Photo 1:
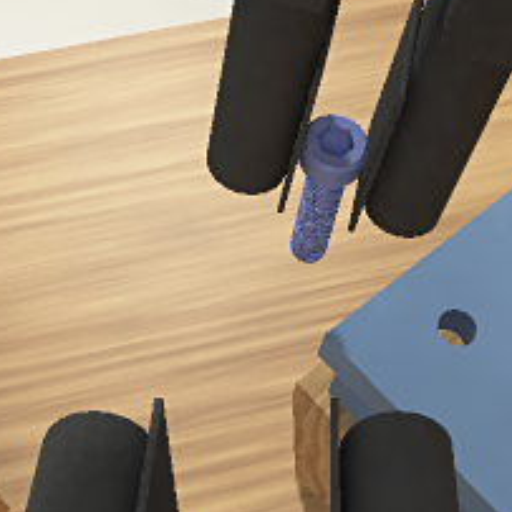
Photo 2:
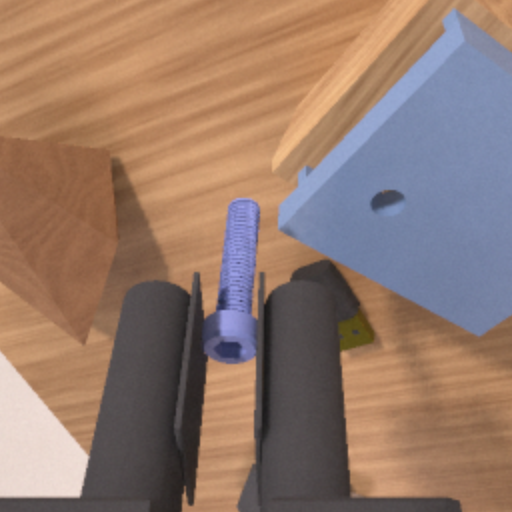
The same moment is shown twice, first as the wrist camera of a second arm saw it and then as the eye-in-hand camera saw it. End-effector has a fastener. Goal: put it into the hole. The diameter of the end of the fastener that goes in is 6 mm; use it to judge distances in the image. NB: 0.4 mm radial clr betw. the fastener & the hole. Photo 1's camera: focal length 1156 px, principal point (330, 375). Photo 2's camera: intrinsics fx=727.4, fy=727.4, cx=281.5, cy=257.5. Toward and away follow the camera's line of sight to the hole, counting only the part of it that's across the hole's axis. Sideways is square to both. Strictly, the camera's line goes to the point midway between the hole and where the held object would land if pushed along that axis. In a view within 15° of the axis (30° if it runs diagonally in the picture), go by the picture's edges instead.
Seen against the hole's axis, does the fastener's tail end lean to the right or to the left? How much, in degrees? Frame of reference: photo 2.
Left, 1.8°
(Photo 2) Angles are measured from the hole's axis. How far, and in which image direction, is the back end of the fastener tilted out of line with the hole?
1.8° to the left
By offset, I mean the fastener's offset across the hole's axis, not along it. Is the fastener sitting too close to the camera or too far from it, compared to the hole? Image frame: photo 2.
Too close
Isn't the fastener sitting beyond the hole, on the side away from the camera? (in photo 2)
No
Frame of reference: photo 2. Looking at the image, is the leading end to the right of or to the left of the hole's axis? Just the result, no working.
Left
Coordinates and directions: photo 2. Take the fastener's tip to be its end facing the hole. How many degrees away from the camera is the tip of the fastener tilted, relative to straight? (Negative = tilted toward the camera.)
-4.4°
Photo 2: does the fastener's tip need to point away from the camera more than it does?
yes
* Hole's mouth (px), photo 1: (457, 327)
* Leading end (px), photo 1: (308, 247)
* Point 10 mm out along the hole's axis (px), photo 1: (475, 298)
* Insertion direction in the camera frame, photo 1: [-0.18, 0.43, 0.89]
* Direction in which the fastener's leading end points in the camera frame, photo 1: [-0.14, 0.36, 0.92]
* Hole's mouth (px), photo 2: (388, 203)
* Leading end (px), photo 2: (244, 208)
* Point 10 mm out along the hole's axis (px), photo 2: (393, 239)
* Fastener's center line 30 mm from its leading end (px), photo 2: (230, 345)
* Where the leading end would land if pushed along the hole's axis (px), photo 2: (246, 186)
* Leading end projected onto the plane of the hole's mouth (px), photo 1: (301, 266)
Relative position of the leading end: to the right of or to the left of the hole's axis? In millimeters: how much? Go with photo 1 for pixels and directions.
Left, 27.5 mm
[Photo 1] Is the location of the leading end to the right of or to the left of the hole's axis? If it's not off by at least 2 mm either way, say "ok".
Left
